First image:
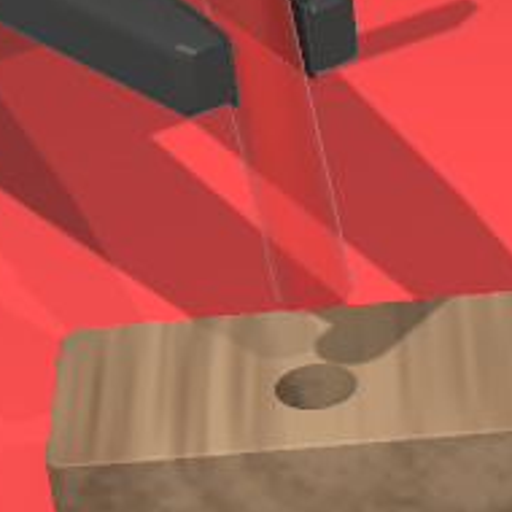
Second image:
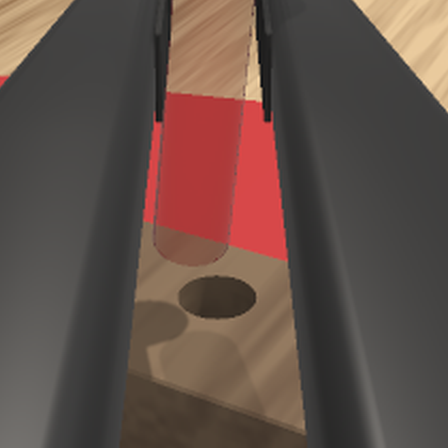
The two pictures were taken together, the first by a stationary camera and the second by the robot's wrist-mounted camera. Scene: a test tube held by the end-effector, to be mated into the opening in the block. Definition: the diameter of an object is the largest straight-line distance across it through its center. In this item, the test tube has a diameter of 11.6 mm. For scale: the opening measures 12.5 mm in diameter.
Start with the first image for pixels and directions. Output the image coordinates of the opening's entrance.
(316, 386)

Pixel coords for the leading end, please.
(316, 295)

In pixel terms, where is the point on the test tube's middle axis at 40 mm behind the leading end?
(259, 55)

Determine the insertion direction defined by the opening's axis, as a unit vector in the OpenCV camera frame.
[0.11, 0.79, 0.60]

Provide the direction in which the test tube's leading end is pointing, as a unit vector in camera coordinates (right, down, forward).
[0.21, 0.79, 0.58]

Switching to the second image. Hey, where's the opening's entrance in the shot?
(217, 296)

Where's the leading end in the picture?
(190, 245)

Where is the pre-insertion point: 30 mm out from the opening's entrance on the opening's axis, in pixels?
(217, 123)

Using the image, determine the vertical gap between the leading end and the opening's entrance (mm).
12.0 mm

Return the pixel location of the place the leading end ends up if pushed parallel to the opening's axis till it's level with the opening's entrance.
(190, 314)

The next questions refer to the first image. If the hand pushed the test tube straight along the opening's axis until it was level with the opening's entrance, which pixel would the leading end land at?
(323, 363)

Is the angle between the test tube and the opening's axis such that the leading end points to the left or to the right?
right

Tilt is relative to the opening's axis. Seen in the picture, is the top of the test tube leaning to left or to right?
left

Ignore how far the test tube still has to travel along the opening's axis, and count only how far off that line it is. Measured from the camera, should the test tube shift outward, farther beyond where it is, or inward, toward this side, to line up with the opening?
Inward

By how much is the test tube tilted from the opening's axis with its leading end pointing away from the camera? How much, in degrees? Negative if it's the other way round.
-1

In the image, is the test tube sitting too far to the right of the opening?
Yes

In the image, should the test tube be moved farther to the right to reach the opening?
No

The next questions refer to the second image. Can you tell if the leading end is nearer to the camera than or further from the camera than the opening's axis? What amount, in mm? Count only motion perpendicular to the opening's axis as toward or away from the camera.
nearer, 4.9 mm
